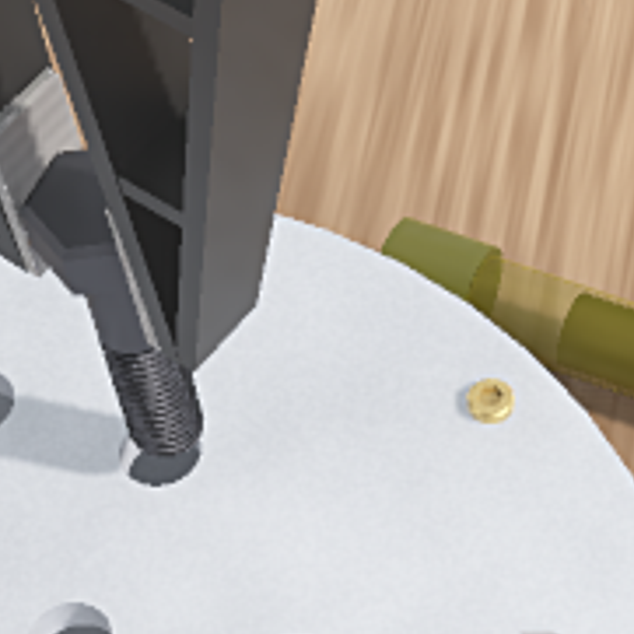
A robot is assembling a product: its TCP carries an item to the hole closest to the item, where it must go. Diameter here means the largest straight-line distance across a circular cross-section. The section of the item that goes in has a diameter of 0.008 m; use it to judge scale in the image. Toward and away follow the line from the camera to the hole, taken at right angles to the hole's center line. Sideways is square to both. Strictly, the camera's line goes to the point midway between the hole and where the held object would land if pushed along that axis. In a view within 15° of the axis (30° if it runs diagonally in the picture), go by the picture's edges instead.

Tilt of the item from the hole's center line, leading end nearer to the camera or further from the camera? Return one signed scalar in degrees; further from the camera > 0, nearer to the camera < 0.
+0.6
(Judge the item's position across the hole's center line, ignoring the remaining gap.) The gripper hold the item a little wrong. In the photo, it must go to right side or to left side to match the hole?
Left side
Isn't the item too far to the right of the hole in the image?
Yes
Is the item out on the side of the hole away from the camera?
No
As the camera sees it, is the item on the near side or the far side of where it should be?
the near side
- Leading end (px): (167, 427)
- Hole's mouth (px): (160, 451)
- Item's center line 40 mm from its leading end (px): (98, 200)
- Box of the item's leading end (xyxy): [130, 396, 204, 458]
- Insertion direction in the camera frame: [-0.03, 0.53, 0.85]
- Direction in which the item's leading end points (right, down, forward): [-0.04, 0.52, 0.85]
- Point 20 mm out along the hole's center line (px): (126, 349)
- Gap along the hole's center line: 6.6 mm
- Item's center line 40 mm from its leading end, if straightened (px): (93, 198)
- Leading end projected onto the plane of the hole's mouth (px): (177, 459)
